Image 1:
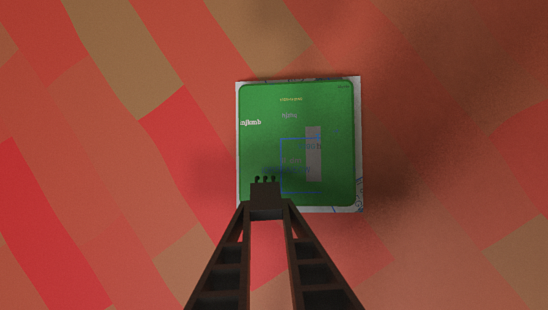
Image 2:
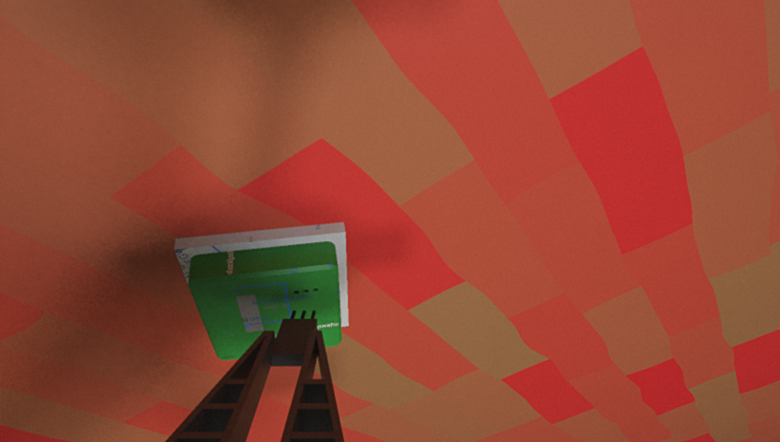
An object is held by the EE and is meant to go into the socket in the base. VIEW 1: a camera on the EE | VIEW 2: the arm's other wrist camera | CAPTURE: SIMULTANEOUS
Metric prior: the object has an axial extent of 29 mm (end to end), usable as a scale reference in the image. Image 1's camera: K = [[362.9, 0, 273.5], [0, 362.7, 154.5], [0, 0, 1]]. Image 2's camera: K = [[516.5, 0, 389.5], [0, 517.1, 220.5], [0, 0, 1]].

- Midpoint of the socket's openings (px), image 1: x=265, y=177
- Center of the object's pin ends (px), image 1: x=264, y=177
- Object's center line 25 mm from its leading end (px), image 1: x=266, y=210
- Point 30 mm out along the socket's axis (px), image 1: x=251, y=179
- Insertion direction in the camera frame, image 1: [0.15, 0.04, 0.99]
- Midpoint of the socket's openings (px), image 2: x=305, y=291
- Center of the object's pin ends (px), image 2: x=304, y=311
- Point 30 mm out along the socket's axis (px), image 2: x=311, y=366
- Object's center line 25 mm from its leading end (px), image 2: x=291, y=353
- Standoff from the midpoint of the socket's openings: 8.5 mm
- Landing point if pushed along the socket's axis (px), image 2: x=302, y=292
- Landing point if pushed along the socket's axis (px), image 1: x=267, y=177
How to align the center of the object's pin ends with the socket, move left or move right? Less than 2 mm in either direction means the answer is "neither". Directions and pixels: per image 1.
neither
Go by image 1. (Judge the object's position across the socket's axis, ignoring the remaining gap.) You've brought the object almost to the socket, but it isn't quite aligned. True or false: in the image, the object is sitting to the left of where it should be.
False
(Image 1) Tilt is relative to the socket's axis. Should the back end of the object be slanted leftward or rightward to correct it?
It should be slanted leftward.
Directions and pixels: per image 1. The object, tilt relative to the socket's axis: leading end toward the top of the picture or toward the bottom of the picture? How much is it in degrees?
Up, 26.2°
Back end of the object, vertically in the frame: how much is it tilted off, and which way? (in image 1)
26.2°, down
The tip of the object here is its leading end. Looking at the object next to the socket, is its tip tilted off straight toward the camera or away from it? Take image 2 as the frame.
Its tip is tilted off away from the camera.
